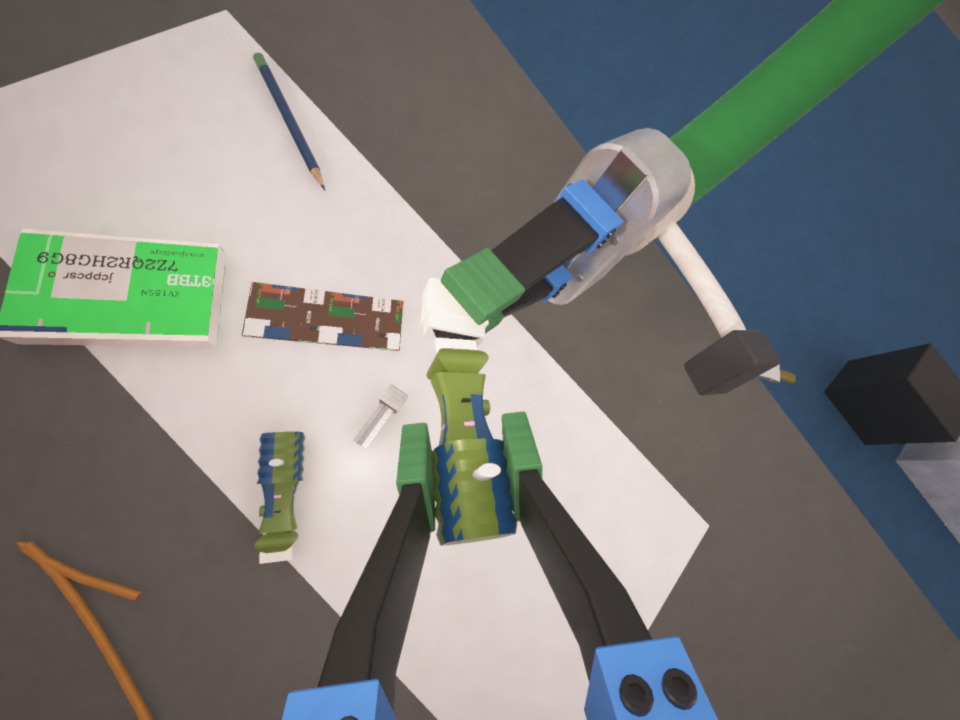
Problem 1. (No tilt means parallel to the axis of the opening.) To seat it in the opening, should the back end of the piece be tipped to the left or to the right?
left

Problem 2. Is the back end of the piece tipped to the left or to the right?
right
